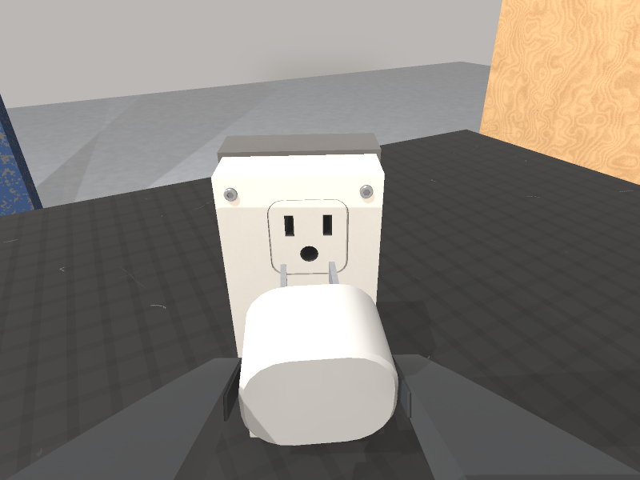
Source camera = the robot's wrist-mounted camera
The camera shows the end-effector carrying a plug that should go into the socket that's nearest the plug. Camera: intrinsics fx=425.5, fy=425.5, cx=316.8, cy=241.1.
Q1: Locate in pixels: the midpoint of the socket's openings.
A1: (308, 239)
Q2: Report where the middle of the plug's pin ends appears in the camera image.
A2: (308, 287)
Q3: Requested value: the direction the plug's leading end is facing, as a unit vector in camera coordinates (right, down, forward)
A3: [-0.08, -0.50, 0.86]
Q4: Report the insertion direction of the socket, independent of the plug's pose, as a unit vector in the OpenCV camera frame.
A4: [-0.01, -0.50, 0.87]
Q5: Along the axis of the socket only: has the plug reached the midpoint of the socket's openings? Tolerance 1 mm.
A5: No
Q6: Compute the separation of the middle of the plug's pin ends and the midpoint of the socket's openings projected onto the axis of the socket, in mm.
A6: 31.2 mm
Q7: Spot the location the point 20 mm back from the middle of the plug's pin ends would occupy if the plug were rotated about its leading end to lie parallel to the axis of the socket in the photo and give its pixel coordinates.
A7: (307, 339)
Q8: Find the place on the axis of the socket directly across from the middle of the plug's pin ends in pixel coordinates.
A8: (308, 295)
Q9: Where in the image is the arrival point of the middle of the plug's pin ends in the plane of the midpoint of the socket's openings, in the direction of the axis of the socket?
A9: (308, 232)
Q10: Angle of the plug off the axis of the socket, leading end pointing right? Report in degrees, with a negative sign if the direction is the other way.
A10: -4
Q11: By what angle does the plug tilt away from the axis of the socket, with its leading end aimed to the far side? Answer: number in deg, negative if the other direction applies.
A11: 0
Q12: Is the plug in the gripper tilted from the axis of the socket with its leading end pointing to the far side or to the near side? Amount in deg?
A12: 0 degrees
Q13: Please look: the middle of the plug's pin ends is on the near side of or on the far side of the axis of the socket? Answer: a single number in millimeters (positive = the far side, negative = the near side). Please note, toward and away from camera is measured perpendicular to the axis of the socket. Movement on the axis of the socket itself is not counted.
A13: -2.6
